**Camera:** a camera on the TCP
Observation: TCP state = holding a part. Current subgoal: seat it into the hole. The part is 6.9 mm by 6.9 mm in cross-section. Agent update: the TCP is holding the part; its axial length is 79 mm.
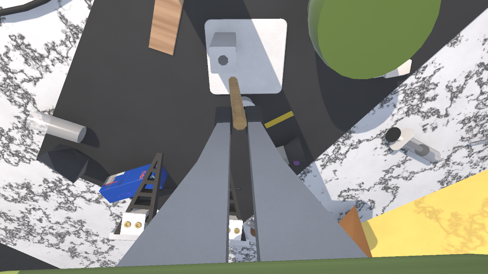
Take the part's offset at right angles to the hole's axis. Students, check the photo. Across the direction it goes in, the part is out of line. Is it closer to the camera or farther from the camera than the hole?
Farther
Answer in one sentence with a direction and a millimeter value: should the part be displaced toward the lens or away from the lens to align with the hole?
It should be displaced 12.6 mm toward the lens.
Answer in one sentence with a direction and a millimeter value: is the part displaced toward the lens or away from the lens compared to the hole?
It is displaced 12.6 mm away from the lens.
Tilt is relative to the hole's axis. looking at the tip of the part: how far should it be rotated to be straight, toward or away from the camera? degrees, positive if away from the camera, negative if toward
-5°
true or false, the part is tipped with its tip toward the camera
false
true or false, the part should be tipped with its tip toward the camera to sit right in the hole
true
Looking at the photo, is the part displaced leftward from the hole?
No
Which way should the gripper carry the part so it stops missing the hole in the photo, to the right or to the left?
It should carry it to the left.
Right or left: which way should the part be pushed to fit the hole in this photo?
It should be pushed to the left.
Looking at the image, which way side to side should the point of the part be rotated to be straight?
Right
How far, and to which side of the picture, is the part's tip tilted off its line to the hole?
3° to the left
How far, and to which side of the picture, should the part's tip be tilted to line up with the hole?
3° to the right
